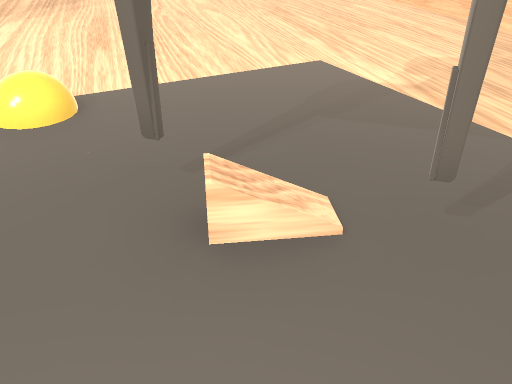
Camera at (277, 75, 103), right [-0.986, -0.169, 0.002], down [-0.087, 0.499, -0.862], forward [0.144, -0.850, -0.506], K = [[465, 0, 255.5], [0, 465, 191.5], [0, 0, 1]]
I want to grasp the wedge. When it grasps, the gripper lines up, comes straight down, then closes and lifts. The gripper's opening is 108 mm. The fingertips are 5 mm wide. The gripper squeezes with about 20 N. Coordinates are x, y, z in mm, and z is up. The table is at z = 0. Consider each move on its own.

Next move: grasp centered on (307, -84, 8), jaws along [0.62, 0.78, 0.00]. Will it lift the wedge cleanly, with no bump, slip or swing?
No.

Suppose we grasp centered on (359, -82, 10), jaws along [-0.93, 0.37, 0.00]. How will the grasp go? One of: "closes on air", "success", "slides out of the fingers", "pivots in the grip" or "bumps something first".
bumps something first
